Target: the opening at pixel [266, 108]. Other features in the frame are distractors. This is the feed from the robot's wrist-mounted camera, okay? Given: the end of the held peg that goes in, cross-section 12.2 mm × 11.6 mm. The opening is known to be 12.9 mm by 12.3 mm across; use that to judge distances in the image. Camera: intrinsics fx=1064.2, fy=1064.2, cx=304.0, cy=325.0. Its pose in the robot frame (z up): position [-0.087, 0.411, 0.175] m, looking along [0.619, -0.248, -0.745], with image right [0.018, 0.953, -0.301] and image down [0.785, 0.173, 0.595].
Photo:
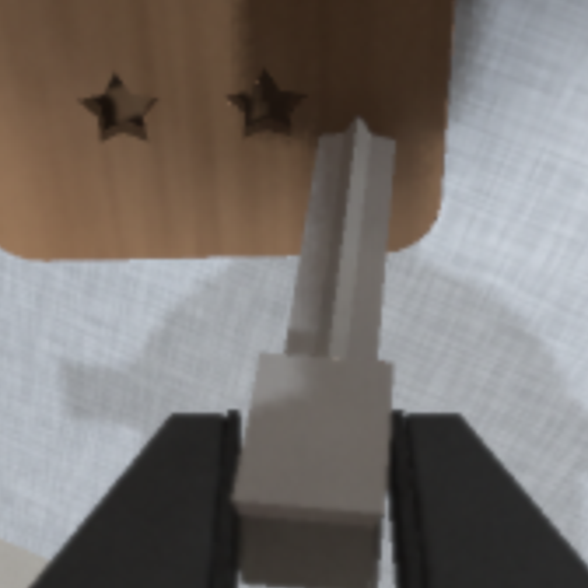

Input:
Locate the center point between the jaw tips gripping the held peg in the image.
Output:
(315, 444)

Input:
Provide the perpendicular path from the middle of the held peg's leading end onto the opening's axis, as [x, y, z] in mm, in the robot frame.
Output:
[-6.1, -13.8, 4.5]

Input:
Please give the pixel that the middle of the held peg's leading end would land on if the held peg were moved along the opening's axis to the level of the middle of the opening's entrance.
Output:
(356, 140)

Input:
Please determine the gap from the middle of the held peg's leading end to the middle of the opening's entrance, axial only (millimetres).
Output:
2

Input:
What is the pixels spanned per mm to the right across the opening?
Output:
6.3

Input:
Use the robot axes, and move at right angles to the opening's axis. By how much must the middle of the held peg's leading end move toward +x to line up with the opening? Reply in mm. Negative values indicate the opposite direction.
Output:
-6

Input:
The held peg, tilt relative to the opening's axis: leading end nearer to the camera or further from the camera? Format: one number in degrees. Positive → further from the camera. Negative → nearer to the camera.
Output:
-7

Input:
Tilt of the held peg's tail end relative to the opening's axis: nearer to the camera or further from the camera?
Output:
Further

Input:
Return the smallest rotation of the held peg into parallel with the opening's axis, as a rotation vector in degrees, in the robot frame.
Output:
[-7, -7, 2]

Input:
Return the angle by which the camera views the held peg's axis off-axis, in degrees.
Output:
36

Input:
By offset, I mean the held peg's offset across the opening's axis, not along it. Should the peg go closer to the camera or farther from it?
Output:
Closer

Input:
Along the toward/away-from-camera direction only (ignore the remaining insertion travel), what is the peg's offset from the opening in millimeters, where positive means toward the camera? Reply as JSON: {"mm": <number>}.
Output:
{"mm": -6}

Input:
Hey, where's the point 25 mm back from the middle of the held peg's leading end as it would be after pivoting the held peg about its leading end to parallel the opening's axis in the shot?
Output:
(366, 231)

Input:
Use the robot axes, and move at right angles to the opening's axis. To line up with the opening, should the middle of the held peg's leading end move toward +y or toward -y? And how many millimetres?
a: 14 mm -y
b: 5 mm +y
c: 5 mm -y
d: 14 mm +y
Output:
a

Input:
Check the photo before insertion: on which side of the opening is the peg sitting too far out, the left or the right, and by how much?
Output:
The right, 14 mm

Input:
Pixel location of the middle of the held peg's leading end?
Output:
(357, 146)

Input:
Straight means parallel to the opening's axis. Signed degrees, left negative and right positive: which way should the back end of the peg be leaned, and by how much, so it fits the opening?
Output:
+7°

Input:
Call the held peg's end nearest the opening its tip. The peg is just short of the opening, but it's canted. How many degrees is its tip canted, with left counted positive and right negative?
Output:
-7°

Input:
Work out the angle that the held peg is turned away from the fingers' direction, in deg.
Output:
9
